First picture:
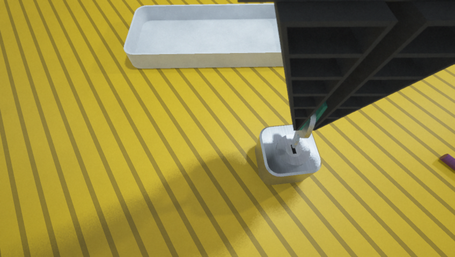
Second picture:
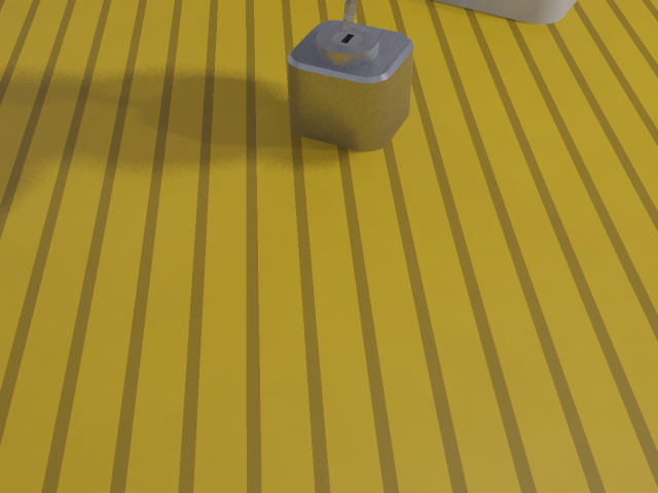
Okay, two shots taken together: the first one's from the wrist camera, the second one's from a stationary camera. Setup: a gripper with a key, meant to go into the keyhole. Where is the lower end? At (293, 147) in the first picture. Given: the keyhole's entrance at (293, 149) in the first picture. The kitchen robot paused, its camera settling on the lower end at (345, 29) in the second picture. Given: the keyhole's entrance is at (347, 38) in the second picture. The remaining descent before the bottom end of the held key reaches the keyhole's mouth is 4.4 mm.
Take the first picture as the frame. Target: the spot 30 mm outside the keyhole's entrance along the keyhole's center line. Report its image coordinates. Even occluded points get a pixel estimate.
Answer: (305, 134)
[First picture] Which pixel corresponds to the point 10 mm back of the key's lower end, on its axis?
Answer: (296, 138)
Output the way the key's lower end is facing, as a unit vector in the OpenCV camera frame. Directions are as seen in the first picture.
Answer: [0.00, 0.73, 0.68]
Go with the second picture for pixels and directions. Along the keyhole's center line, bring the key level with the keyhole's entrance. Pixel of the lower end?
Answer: (345, 37)
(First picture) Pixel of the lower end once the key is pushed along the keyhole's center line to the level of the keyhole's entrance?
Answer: (292, 148)
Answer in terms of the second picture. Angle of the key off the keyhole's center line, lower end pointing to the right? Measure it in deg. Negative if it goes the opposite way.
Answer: -10
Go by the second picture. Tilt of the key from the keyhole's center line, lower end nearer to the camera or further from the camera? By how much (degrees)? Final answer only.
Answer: 17° nearer
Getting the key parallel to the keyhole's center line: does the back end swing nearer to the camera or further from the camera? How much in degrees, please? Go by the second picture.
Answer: 17° nearer
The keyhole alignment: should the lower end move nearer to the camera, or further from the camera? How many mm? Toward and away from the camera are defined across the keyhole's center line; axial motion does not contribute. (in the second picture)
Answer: 0.7 mm nearer
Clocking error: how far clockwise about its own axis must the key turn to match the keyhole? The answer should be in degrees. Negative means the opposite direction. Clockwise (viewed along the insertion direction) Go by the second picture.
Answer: -7
